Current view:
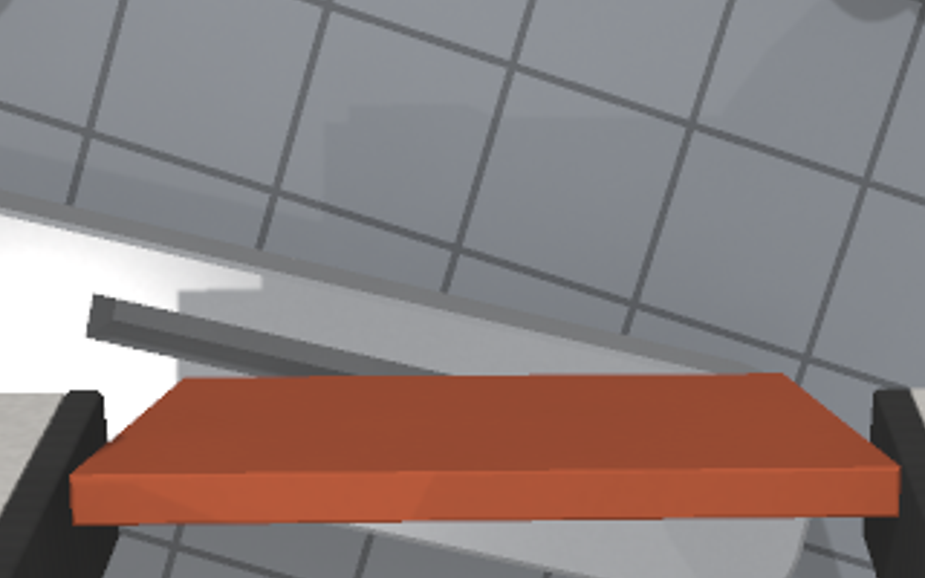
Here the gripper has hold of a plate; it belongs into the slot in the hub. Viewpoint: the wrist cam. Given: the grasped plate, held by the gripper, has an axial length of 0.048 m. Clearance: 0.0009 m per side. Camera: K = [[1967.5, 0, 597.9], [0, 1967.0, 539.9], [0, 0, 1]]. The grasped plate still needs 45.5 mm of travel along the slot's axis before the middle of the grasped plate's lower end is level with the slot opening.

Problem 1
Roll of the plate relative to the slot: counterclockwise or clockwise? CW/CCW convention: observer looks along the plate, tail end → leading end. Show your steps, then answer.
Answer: Across its leading end, its midline runs from (185, 395) to (782, 391)
Matched to the slot, that would run from (190, 325) to (773, 459)
So it's rolled about 13° counterclockwise
Answer: counterclockwise

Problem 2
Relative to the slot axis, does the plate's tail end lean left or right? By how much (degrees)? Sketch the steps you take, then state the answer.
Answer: Leading end at (486, 393)
30 mm back along its center line: (488, 449)
If it were straight, that would be at (499, 452)
The difference has a component of 10.4 px left
At about 14.29 px/mm, that's 10.4 / 14.29 = 0.7 mm
Its tail end leans asin(0.7 / 30) = 1° that way, so its leading end points right
Answer: left, 1°

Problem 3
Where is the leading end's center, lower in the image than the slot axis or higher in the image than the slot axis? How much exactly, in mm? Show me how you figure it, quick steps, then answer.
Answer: Leading end at (486, 393), slot at (333, 370)
Gap along the axis ≈ 45.5 mm
Pushed straight in, it lands at (474, 335)
Its miss has a component of 34.1 px toward the top of the picture
Scale that way ≈ 9.3 px/mm
Offset = 34.1 / 9.3 = 3.7 mm
Answer: higher, 3.7 mm

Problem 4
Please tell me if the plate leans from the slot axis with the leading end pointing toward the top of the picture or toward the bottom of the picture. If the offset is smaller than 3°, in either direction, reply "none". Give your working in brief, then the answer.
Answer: Leading end at (486, 393)
30 mm back along its center line: (488, 449)
If it were straight, that would be at (499, 452)
The difference has a component of 2.4 px toward the top of the picture
At about 14.1 px/mm, that's 2.4 / 14.1 = 0.2 mm
Its tail end leans asin(0.2 / 30) = 0° that way
Answer: none
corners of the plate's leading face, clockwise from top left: (184, 376), (782, 373), (782, 409), (186, 414)
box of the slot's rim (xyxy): [84, 293, 575, 445]
